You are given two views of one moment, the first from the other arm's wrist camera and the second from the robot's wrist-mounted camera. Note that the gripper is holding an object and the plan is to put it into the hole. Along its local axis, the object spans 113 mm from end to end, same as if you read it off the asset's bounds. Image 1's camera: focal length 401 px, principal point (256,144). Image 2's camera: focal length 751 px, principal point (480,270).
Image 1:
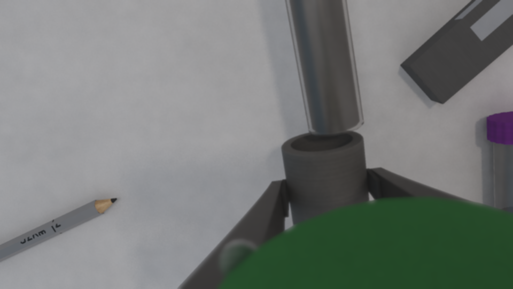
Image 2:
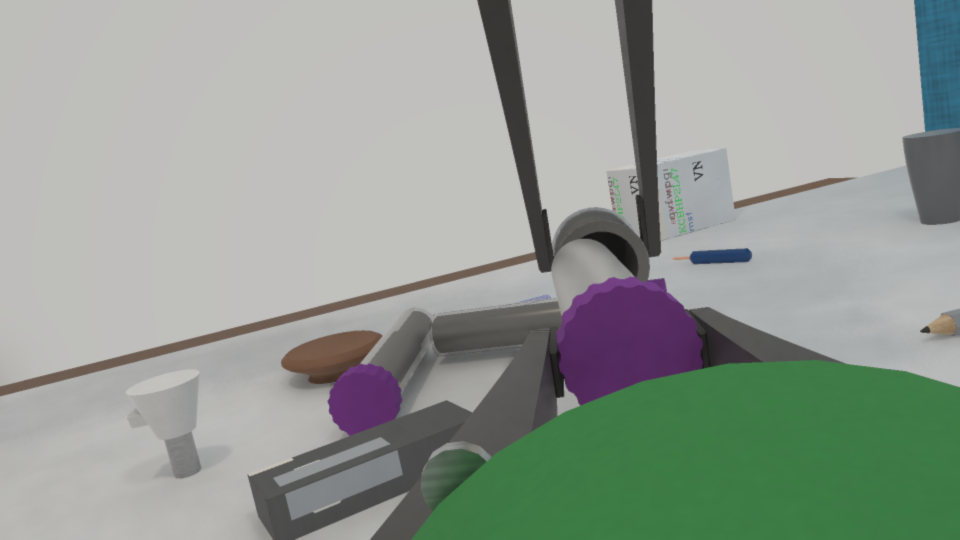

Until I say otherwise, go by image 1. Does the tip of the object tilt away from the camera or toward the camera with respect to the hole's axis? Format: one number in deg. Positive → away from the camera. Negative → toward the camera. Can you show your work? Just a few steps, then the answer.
If it were straight, the object would be seen about 75° from end-on
It's seen about 75° from end-on
Its back end leans 75 - 75 = 0°
Answer: 0

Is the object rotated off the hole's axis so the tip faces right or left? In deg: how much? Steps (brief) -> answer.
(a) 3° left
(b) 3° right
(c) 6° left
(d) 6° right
Tip at (336,128)
30 mm back along its center line: (323,51)
If it were straight, that would be at (327,51)
The difference has a component of 3.7 px left
At about 2.73 px/mm, that's 3.7 / 2.73 = 1.4 mm
Its back end leans asin(1.4 / 30) = 3° that way, so its tip points right
Answer: b

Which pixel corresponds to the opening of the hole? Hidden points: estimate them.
(321,141)

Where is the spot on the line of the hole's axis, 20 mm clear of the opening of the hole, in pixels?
(315,91)

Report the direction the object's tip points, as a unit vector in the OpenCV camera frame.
[0.21, 0.94, 0.26]

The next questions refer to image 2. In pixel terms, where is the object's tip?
(583,270)

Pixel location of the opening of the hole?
(601,267)

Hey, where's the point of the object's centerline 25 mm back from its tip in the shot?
(589,282)

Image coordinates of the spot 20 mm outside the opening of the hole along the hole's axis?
(605,275)

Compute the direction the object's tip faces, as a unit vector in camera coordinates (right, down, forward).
[0.06, -0.14, 0.99]

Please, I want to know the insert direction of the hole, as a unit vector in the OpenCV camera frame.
[0.10, -0.14, 0.99]

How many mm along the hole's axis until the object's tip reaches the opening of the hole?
4.5 mm

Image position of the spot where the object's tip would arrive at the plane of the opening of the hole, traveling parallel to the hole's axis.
(583,268)

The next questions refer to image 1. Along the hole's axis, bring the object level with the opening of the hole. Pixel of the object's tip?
(337,139)

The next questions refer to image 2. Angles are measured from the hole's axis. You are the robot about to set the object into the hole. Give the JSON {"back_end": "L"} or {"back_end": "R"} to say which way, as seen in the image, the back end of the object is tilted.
{"back_end": "R"}

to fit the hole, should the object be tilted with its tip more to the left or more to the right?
right
